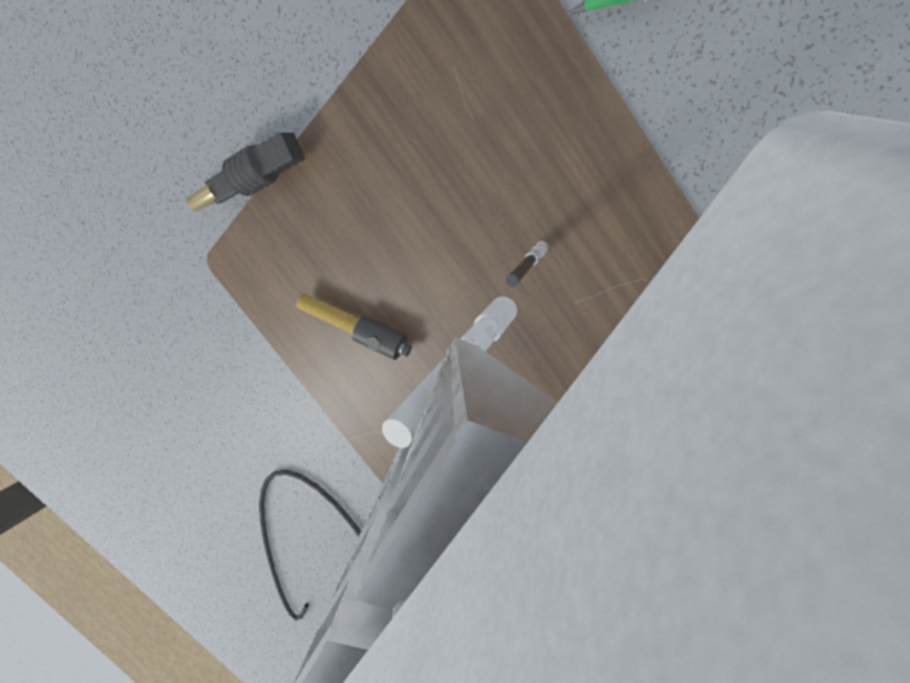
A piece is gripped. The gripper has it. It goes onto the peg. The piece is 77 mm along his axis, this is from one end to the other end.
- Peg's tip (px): (511, 280)
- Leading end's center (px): (504, 309)
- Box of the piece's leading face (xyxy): [491, 296, 517, 321]
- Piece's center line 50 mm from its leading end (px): (446, 376)
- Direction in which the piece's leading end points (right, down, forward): [0.41, -0.43, 0.81]
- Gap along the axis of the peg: 19.7 mm
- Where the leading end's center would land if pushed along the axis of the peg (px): (516, 293)
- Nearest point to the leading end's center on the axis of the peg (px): (499, 295)

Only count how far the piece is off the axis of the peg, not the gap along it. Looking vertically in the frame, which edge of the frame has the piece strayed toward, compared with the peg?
The bottom edge

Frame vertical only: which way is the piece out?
Toward the bottom

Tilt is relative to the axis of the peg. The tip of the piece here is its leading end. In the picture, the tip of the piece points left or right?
right

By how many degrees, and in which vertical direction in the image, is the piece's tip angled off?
4° up

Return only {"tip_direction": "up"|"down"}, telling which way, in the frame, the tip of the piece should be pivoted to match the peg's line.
{"tip_direction": "down"}
